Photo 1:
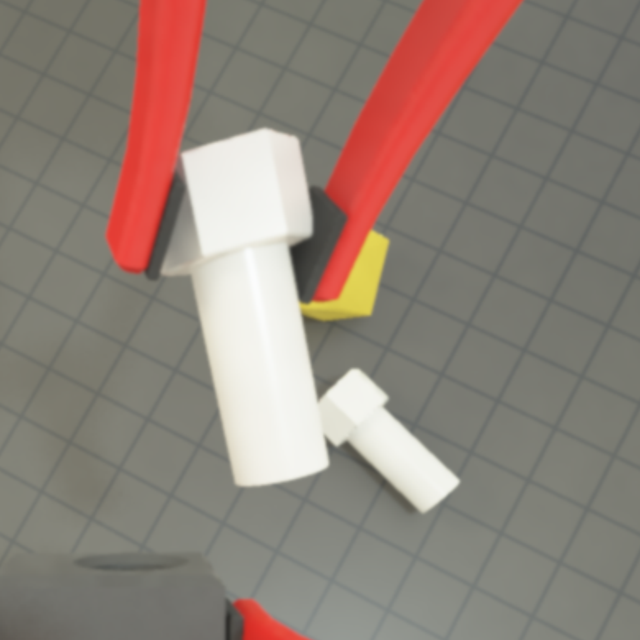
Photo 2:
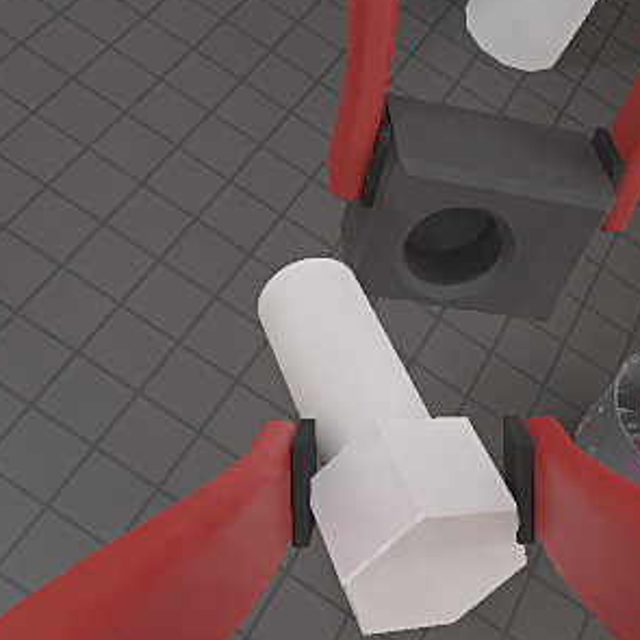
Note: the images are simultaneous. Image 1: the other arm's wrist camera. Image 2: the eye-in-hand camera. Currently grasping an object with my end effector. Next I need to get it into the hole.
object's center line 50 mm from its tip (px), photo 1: (231, 225)
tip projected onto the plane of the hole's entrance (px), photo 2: (302, 238)

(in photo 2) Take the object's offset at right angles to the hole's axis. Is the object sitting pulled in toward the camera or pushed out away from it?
Pulled in toward the camera, 11 mm.

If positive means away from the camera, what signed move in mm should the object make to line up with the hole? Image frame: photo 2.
+11 mm
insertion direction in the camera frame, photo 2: [-0.11, -0.68, 0.73]
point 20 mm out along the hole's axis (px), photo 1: (130, 465)
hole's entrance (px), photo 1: (130, 561)
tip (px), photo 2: (308, 299)
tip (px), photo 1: (281, 473)

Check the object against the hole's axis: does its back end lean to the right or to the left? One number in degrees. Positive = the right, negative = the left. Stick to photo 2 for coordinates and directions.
13.6

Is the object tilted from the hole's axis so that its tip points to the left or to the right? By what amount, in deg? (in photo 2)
left, 13.6°
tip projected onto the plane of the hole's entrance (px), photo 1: (280, 559)
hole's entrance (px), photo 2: (454, 254)
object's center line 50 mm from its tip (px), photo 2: (407, 507)
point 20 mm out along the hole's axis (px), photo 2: (472, 322)

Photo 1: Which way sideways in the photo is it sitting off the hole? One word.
right

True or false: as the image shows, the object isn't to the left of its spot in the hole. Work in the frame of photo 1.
True
